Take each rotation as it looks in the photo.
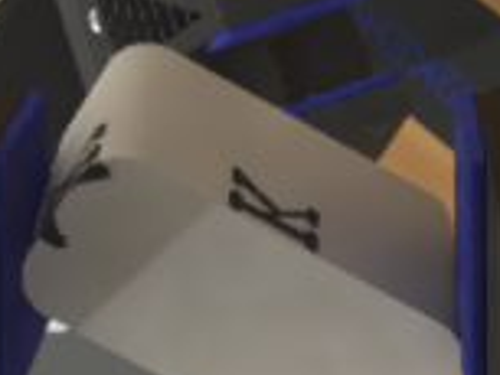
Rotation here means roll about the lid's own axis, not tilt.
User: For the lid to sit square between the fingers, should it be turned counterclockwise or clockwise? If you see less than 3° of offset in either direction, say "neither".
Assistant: Counterclockwise
